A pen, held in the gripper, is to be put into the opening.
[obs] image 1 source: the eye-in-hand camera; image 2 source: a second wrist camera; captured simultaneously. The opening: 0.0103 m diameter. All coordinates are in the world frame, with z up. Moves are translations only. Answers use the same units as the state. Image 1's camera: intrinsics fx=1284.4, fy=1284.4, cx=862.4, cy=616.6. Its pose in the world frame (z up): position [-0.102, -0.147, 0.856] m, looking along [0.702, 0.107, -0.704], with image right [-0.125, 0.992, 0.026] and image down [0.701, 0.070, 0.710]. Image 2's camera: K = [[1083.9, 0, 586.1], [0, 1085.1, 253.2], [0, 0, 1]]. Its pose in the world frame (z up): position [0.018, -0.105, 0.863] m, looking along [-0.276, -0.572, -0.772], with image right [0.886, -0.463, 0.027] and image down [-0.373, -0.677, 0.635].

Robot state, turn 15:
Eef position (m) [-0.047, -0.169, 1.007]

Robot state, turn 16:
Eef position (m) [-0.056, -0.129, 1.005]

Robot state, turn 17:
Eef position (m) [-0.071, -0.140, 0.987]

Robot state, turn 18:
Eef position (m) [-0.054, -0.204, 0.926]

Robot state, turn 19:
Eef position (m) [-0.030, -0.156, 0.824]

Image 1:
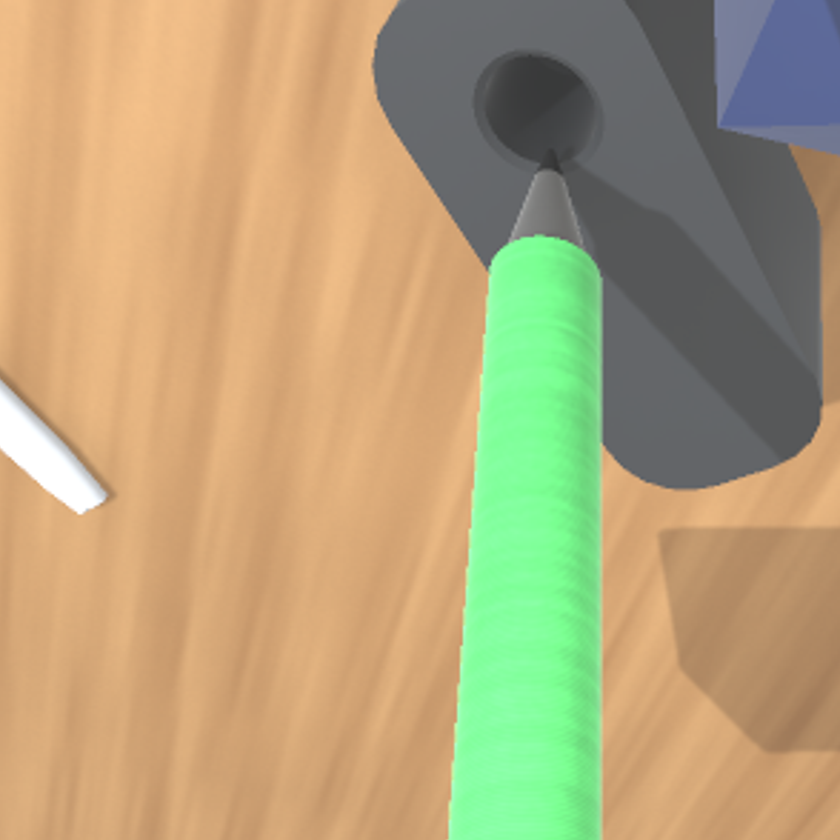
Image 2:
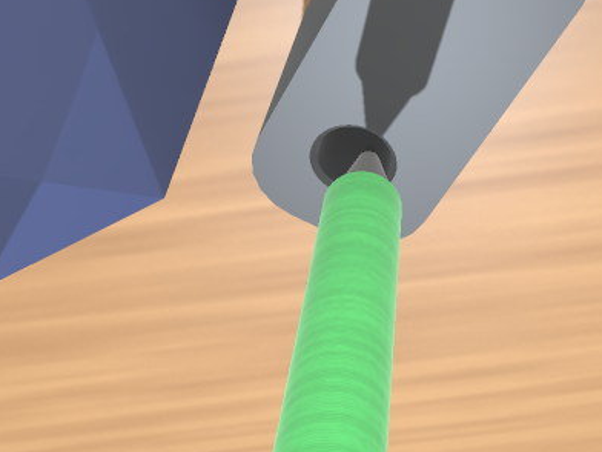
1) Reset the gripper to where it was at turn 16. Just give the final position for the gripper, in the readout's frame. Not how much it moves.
[-0.056, -0.129, 1.005]
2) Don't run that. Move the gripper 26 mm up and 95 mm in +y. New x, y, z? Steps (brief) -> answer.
Now at [-0.030, -0.156, 0.824]
Move by [0.000, 0.095, 0.026]
x: -0.030 + 0.000 = -0.030
y: -0.156 + 0.095 = -0.061
z: 0.824 + 0.026 = 0.850
Answer: [-0.030, -0.061, 0.850]
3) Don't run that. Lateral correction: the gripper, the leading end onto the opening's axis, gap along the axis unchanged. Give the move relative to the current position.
[-0.003, -0.001, 0.000]
